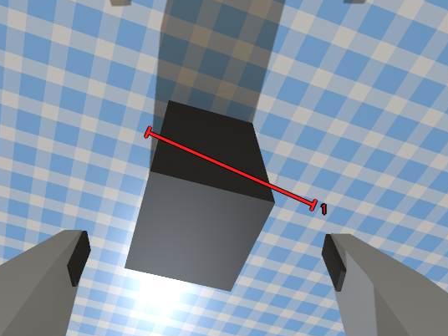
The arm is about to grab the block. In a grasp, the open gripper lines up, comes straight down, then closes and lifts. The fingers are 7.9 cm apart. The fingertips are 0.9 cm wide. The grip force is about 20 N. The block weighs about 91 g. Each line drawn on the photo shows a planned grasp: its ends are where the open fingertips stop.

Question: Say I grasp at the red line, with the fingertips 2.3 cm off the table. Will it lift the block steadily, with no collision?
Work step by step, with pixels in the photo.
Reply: Open fingertips: (147, 132) and (313, 205)
Way in: clear.
The fingers overlap it by 3.5 cm from their tips.
Width at the pads: 3.9 cm
Once gripped, the pads press on it head-on.
Weight: about 91 g
Center of mass: (196, 186), 1.1 cm horizontally from the middle of where it's gripped
The pads can hold that.
Answer: Yes.
